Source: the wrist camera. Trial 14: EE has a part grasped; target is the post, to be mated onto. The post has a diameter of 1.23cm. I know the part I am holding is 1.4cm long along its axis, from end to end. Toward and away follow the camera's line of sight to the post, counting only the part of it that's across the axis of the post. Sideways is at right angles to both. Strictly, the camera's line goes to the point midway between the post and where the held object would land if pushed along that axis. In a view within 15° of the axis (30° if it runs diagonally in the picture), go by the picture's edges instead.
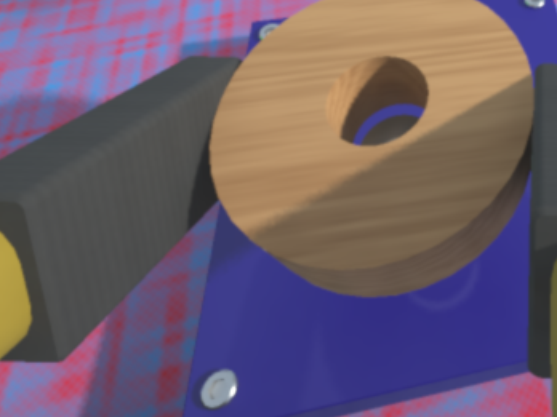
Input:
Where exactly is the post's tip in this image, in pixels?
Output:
(399,150)
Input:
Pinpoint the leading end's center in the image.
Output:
(397,143)
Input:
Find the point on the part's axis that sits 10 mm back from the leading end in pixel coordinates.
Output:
(383,111)
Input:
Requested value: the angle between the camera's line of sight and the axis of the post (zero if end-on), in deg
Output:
26.8
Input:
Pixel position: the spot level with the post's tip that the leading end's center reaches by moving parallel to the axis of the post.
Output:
(399,150)
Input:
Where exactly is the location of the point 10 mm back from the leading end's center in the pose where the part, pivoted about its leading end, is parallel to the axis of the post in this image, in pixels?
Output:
(386,111)
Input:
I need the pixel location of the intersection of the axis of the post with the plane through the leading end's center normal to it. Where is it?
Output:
(396,143)
